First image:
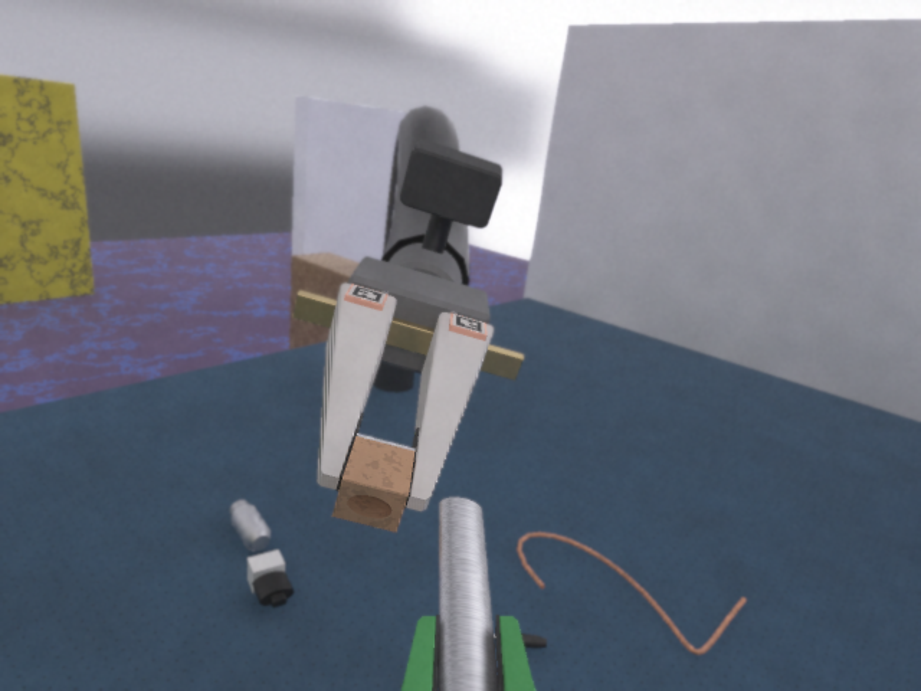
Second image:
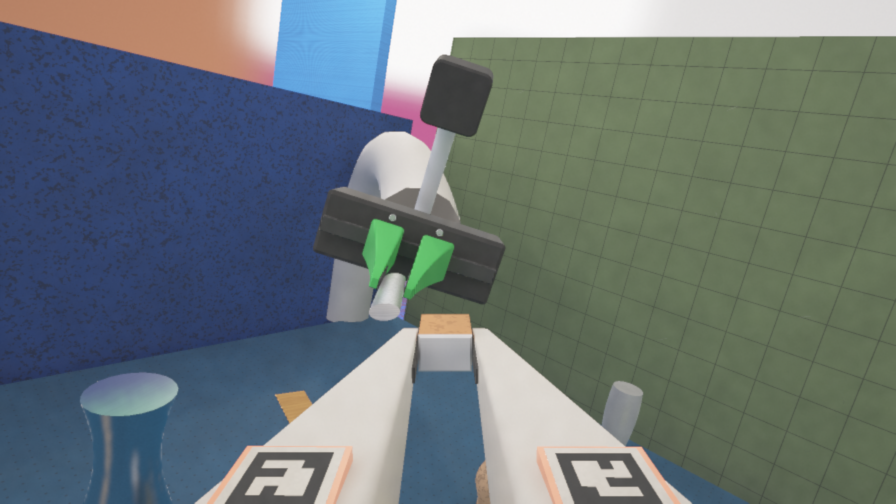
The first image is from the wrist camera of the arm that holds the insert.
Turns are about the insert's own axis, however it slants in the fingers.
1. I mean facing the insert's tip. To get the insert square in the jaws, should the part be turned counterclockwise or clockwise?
clockwise
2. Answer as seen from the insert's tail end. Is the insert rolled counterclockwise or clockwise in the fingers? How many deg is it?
clockwise, 20°
